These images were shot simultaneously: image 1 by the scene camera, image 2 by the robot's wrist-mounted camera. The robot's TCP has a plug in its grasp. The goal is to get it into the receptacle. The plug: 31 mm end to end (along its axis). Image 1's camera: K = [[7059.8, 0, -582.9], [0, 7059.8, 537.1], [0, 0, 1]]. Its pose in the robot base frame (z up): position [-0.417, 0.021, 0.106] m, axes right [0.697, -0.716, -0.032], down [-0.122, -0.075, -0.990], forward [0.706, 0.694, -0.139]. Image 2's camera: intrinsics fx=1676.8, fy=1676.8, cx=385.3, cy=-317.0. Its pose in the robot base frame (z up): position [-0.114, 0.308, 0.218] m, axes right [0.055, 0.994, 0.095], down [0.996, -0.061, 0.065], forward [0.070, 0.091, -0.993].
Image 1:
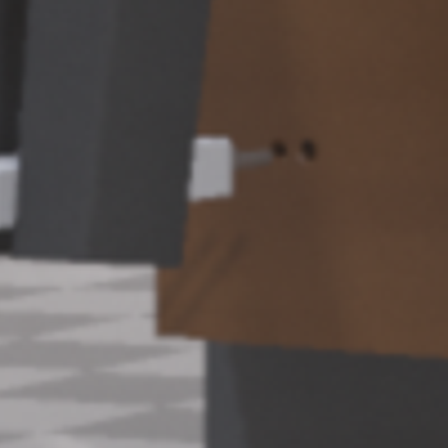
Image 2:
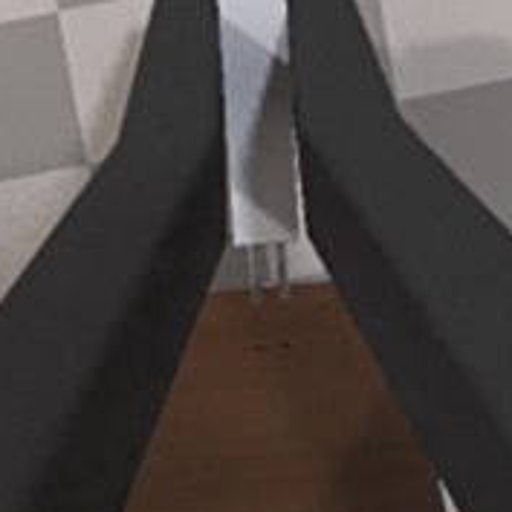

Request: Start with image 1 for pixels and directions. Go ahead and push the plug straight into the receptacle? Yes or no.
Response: Yes. It's lined up and straight, so guide it straight in.
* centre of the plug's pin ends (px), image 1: (251, 156)
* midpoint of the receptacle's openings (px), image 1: (291, 150)
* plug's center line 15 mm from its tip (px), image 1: (109, 176)
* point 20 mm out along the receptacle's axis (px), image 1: (103, 176)
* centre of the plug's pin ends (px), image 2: (270, 299)
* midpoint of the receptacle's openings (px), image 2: (273, 345)
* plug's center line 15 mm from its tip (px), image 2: (261, 143)
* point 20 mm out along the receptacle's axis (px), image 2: (261, 137)
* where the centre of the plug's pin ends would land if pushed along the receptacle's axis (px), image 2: (273, 344)
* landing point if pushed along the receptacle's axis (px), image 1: (291, 151)

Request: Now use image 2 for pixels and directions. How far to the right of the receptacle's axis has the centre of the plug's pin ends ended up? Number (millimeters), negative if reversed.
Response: 0.0
